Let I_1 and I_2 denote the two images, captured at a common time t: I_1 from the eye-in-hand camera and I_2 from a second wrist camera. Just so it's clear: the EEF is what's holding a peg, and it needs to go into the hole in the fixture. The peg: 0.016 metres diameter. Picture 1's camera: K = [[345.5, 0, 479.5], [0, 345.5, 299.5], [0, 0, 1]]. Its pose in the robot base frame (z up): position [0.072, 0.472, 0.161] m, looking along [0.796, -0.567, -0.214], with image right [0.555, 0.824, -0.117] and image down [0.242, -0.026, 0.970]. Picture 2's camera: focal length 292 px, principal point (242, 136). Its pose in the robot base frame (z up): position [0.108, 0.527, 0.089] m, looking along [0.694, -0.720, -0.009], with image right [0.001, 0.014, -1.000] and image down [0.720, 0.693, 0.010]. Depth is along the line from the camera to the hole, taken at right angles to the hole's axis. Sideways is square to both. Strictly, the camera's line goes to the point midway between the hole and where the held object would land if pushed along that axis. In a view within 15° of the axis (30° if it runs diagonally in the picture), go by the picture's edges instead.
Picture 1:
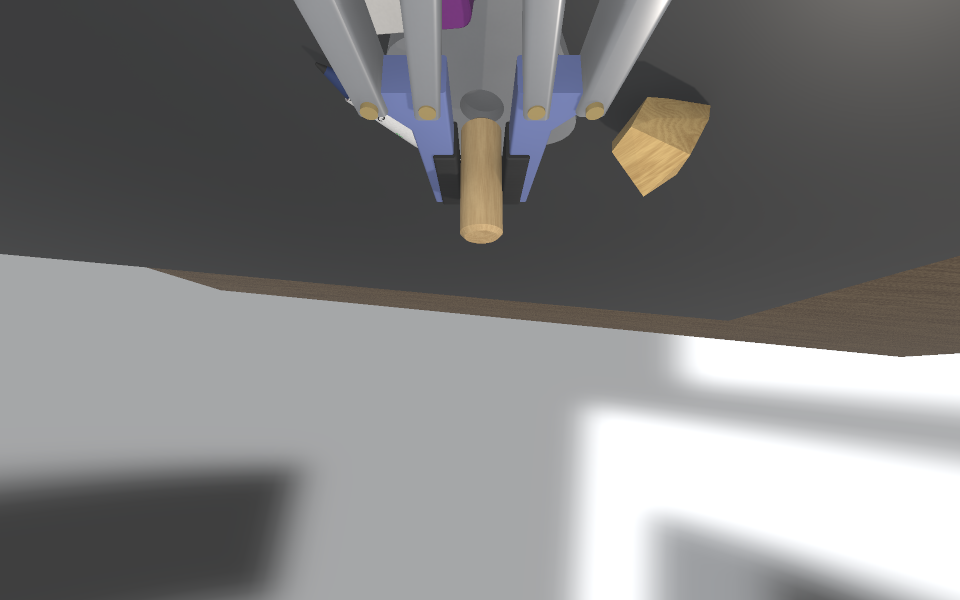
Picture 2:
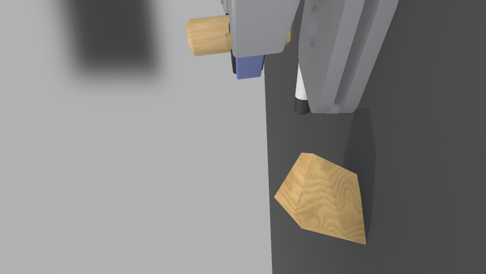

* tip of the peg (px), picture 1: (481, 128)
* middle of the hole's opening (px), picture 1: (481, 107)
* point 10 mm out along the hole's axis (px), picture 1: (479, 128)
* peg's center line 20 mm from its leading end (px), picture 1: (481, 174)
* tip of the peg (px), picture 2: (289, 26)
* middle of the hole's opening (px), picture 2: (313, 26)
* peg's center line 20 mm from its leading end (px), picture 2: (246, 31)
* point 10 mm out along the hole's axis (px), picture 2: (291, 27)
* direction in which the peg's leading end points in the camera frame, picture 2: [0.99, -0.13, 0.03]
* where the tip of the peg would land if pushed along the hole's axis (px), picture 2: (314, 26)
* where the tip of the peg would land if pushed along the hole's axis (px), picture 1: (484, 104)
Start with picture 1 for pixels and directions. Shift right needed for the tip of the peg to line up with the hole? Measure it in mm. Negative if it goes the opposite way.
-0.9
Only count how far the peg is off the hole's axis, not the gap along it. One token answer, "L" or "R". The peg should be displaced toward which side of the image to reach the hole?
L
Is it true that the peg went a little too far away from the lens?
No
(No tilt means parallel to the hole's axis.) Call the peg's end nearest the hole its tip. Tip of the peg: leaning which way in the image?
Left
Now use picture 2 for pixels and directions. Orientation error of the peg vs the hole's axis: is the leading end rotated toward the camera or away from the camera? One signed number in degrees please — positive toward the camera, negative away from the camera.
-3
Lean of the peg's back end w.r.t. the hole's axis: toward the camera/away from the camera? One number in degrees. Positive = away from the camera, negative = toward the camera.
-3
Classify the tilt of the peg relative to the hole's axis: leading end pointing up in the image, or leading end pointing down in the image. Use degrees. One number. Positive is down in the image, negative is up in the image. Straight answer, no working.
-6
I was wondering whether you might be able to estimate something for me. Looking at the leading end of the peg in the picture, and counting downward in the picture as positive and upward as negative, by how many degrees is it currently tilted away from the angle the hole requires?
-6°
